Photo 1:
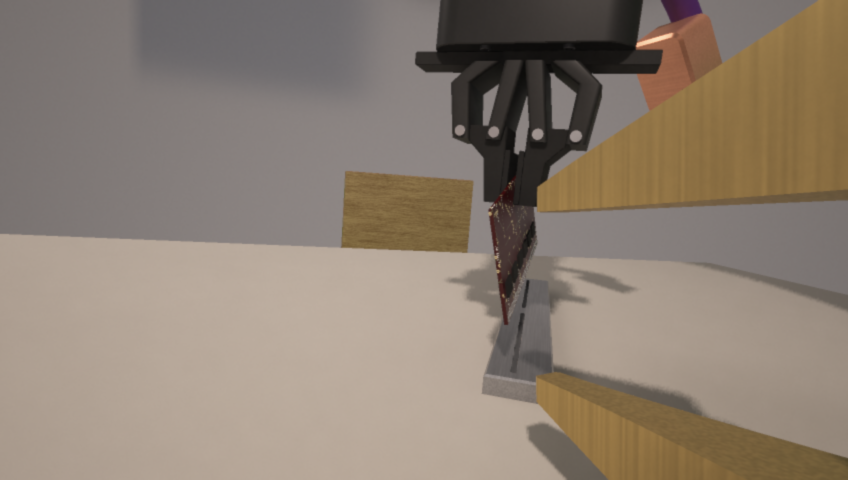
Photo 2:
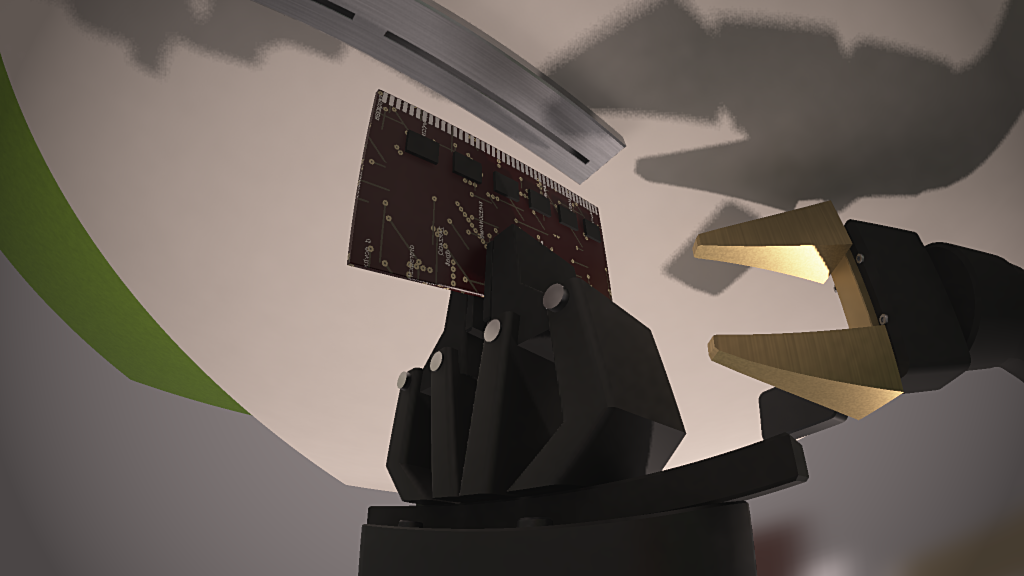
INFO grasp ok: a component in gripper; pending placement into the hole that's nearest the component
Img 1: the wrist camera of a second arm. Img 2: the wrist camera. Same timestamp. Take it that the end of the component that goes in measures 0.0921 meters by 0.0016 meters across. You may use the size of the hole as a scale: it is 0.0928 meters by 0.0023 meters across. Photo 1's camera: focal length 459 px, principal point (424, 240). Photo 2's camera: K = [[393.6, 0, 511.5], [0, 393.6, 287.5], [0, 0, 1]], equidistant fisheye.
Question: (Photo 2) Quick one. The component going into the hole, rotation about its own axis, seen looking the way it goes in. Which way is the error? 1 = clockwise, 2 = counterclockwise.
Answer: 1

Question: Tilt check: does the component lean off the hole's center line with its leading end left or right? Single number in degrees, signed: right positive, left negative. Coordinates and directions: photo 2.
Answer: -4

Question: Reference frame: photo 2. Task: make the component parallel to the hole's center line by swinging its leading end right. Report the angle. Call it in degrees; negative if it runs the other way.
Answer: 4

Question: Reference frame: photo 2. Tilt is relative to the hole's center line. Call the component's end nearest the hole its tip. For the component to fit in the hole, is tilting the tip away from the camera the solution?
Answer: Yes

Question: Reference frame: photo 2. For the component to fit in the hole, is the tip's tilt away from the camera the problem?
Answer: No

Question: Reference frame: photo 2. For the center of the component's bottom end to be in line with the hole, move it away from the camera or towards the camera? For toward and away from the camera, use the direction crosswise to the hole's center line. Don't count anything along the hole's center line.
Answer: Towards

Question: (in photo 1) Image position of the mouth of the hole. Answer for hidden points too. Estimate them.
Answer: (518, 337)

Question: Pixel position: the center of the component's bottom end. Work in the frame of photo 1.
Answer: (523, 277)

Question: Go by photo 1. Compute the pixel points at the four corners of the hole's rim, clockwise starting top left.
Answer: (520, 313), (524, 314), (516, 371), (510, 370)

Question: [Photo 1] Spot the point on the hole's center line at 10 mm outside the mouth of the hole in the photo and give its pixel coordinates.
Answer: (520, 317)

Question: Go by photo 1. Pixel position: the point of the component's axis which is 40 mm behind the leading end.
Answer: (514, 195)

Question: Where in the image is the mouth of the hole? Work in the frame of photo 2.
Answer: (496, 98)

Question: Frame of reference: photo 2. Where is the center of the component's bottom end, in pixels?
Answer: (510, 157)

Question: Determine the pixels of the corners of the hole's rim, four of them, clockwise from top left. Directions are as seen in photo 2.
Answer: (391, 33), (586, 158), (582, 162), (388, 38)

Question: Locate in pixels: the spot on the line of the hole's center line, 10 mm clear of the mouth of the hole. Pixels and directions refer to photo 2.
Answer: (495, 111)

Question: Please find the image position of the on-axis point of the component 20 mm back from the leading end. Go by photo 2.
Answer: (514, 213)

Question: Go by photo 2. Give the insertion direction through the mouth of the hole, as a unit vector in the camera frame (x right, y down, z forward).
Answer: [0.01, -0.81, 0.59]

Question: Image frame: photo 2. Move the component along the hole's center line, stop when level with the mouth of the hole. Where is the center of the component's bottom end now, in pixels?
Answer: (511, 109)

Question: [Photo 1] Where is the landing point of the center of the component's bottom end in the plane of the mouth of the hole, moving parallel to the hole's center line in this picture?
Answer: (517, 341)

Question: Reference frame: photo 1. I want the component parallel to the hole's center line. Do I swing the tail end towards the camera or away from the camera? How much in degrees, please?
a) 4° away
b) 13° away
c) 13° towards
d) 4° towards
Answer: b

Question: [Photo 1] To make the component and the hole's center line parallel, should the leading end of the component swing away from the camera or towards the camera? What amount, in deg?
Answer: Towards, 13°
